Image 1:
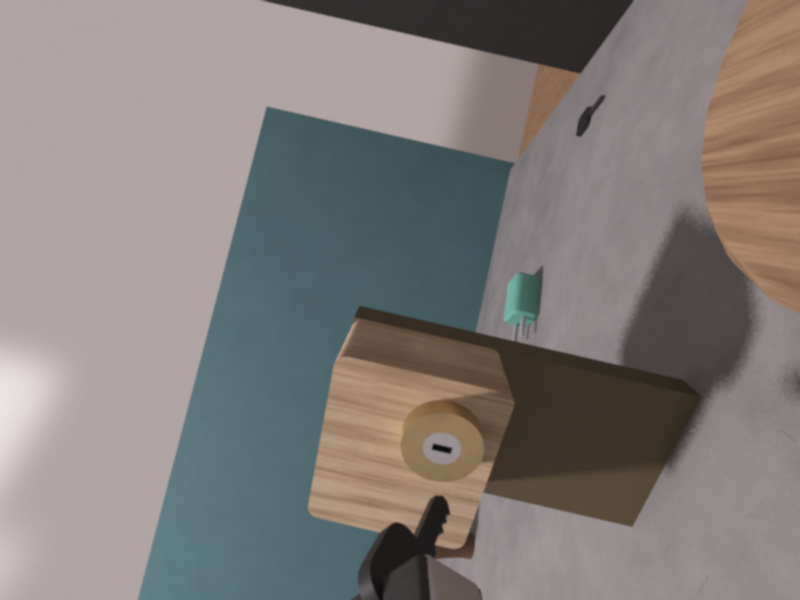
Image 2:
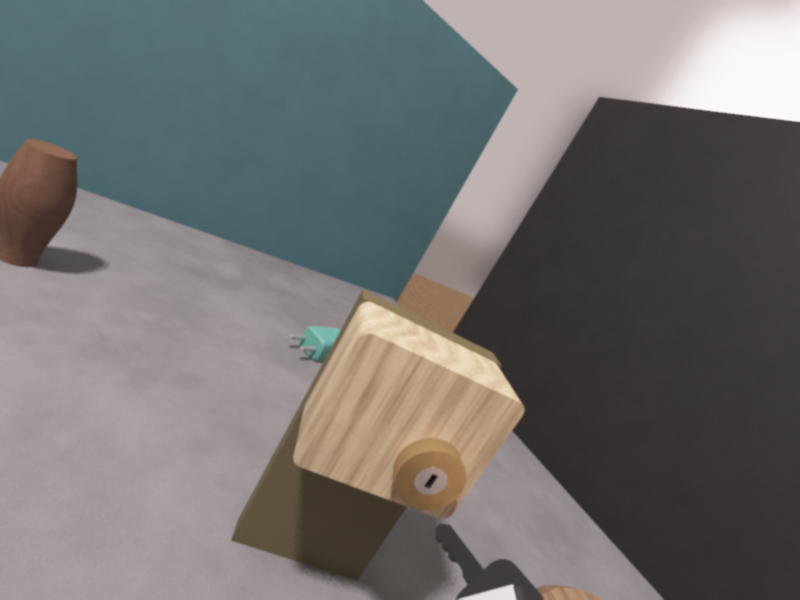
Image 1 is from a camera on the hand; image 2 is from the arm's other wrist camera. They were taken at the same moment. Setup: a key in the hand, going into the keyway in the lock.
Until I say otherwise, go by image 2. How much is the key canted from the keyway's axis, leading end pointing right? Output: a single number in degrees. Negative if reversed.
-18
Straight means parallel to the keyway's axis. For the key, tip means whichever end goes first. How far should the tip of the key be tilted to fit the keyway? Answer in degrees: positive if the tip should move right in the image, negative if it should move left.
+18°
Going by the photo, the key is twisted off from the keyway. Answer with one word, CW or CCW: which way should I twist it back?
CCW
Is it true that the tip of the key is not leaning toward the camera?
Yes
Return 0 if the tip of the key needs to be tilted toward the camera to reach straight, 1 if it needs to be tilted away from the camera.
0
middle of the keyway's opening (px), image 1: [442, 448]
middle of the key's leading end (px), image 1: [442, 500]
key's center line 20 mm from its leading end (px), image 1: [423, 547]
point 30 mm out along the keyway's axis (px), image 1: [444, 526]
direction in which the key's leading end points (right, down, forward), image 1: [0.30, -0.08, 0.95]
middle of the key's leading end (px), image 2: [439, 527]
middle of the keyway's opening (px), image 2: [431, 481]
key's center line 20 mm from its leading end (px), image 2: [473, 574]
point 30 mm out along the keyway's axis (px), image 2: [446, 553]
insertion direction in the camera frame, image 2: [-0.09, -0.32, 0.94]
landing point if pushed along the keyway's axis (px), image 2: [429, 480]
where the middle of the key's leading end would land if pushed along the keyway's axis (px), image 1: [441, 450]
